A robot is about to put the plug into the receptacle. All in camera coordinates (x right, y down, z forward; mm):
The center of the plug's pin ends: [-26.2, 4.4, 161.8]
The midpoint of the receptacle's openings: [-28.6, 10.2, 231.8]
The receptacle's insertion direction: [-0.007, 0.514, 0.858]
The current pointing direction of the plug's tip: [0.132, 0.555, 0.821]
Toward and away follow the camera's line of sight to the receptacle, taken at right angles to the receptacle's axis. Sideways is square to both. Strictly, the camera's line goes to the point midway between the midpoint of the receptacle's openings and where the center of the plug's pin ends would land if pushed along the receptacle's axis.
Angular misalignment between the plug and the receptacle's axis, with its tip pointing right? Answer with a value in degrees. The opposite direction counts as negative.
6.9

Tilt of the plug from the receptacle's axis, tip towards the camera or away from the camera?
towards

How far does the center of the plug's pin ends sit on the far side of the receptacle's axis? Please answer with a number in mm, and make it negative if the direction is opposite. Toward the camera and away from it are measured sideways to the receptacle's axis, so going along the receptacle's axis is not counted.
-30.4
